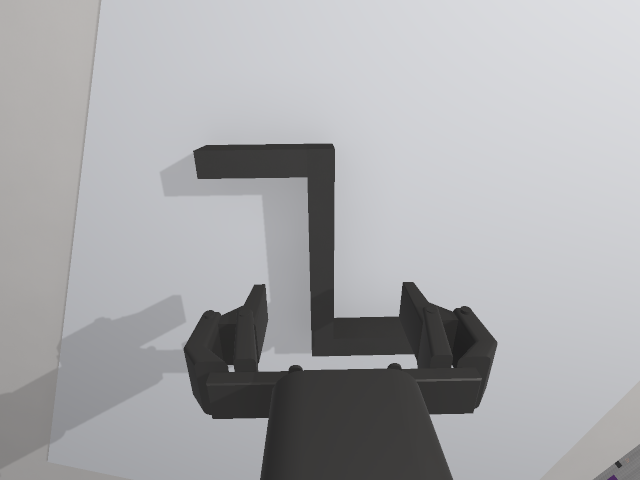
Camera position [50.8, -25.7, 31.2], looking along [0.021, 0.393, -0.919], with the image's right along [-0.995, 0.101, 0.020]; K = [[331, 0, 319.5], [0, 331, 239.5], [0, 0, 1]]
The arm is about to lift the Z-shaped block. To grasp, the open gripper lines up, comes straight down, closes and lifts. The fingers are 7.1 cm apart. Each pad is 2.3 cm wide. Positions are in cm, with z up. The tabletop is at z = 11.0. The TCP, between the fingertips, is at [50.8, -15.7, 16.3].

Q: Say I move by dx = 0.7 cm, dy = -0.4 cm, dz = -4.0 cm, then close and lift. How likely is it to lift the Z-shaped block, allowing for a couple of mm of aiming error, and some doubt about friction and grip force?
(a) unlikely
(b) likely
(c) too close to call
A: b

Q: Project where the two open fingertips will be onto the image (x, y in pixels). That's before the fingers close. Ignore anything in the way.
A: [262, 261] and [374, 260]

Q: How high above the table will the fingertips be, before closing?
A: 1.3 cm

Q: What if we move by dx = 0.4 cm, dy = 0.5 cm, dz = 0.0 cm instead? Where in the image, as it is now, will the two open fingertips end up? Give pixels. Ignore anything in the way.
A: [261, 311] and [393, 309]

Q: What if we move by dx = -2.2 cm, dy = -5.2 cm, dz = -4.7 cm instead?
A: [299, 180] and [417, 179]
